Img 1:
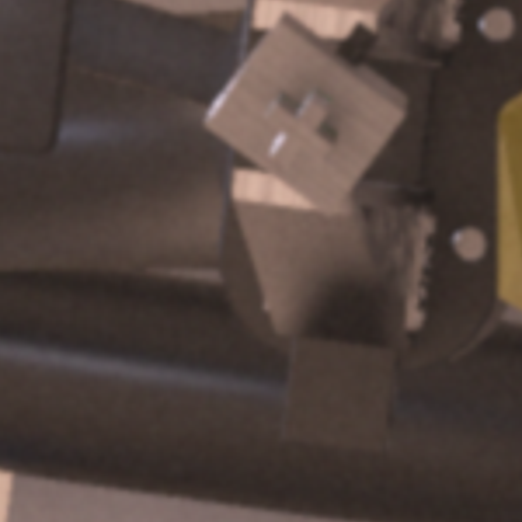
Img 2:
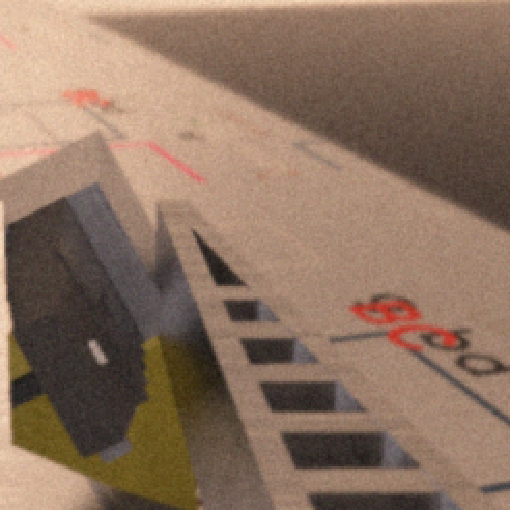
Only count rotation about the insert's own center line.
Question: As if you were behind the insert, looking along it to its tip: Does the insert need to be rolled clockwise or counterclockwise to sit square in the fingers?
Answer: Clockwise
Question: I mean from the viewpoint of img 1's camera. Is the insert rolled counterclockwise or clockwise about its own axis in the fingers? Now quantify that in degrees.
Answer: 29 degrees clockwise
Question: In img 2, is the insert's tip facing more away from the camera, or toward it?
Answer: Away
